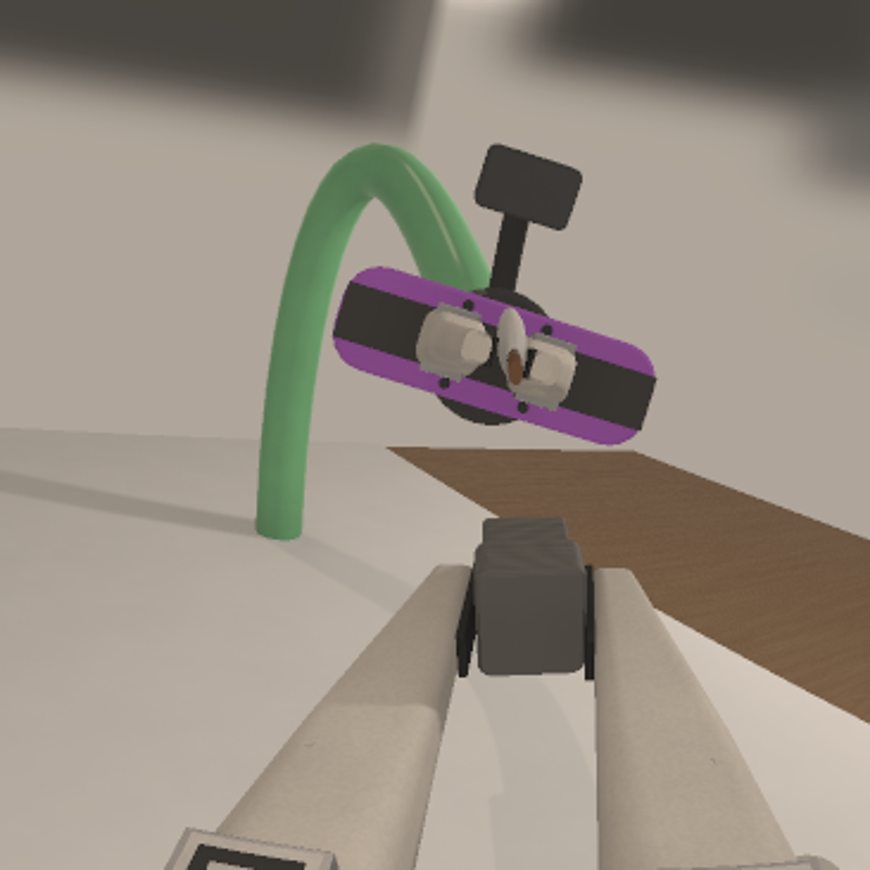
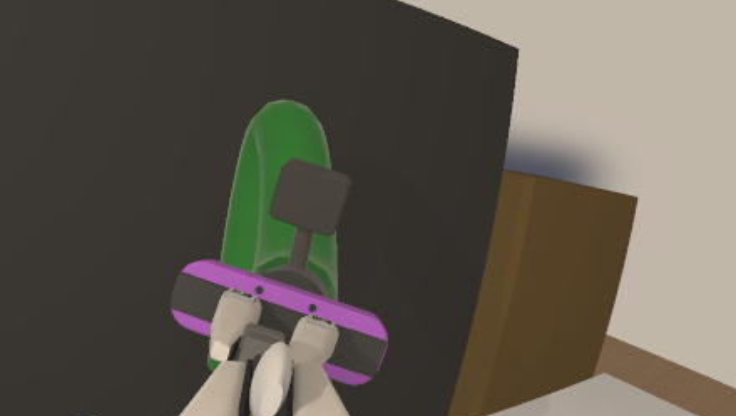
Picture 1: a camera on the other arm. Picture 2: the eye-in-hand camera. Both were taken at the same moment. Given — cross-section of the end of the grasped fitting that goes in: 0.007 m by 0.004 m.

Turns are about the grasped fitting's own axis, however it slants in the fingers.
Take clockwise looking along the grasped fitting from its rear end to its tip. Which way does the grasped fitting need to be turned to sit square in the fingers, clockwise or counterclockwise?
Counterclockwise

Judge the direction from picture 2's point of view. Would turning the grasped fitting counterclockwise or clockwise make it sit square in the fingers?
Counterclockwise

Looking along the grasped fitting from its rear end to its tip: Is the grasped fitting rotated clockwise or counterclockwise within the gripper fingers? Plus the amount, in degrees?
20° clockwise

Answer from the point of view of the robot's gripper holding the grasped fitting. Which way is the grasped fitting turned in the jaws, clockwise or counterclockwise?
Clockwise

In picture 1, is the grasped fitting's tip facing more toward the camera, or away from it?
Toward
